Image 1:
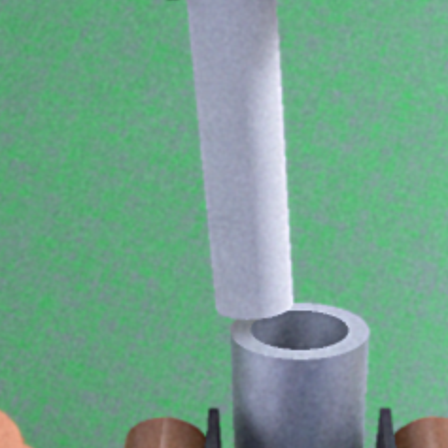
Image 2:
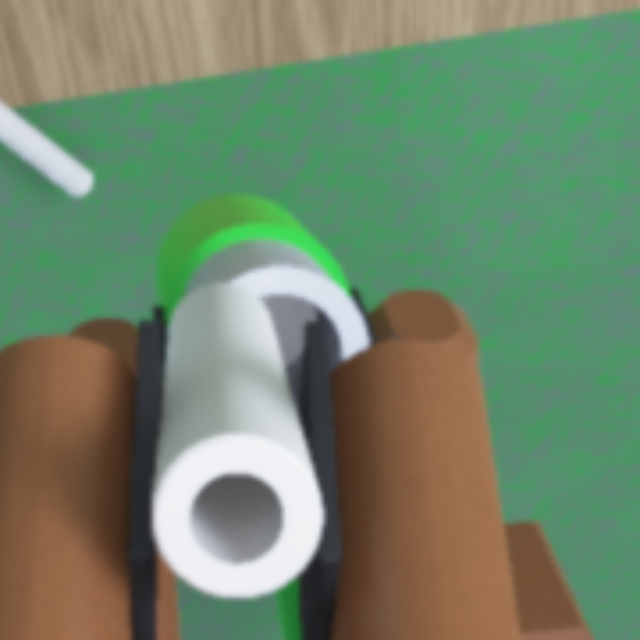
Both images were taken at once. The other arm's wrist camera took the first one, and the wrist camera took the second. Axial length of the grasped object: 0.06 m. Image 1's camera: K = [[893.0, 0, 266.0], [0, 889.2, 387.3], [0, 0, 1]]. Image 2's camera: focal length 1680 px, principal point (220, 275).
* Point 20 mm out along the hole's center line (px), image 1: (301, 159)
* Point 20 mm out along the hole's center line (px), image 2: (307, 404)
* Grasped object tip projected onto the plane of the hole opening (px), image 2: (219, 329)
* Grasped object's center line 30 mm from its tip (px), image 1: (234, 39)
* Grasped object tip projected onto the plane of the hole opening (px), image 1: (254, 319)
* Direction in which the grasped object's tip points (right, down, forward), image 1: [0.06, 0.89, 0.44]
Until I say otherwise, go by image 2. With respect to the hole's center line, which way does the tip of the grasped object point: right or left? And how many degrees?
Right, 3 degrees
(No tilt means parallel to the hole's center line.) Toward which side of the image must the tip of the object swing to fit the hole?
Left
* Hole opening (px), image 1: (299, 329)
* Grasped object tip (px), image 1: (254, 304)
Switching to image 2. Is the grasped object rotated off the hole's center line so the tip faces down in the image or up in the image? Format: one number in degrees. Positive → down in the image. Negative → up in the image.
1
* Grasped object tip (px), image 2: (220, 333)
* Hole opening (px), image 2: (280, 355)
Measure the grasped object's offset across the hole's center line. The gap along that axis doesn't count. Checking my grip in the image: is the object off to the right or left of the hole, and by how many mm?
Left, 6 mm
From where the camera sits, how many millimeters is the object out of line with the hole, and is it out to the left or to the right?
6 mm, to the left
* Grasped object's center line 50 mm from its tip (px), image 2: (232, 471)
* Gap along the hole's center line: 2 mm
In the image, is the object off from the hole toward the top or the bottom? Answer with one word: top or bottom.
top
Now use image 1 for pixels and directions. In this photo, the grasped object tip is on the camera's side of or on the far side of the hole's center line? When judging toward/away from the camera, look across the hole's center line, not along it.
Far side
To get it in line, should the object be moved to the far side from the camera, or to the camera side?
To the camera side, 3 mm.
